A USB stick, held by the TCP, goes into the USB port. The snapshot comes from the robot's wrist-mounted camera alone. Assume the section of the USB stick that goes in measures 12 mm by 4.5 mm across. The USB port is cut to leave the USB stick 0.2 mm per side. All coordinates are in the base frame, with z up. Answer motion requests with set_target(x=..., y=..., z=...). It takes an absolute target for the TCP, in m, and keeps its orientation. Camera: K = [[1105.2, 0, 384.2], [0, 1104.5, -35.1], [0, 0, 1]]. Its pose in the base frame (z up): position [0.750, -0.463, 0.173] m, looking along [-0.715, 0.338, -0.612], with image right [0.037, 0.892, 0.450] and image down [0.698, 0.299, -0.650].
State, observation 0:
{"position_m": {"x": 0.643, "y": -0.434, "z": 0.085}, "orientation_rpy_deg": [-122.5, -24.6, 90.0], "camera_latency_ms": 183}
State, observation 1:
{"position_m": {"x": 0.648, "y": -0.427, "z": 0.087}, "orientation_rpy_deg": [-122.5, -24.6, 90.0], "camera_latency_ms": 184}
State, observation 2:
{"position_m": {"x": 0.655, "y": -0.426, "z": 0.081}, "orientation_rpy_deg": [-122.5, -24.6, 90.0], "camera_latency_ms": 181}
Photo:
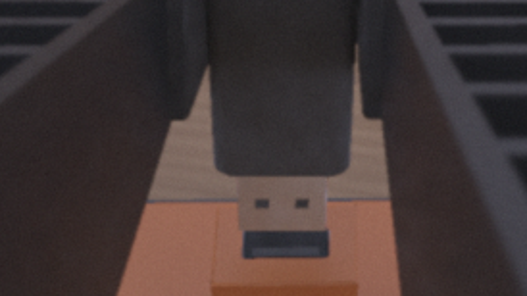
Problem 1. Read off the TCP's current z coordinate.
0.081
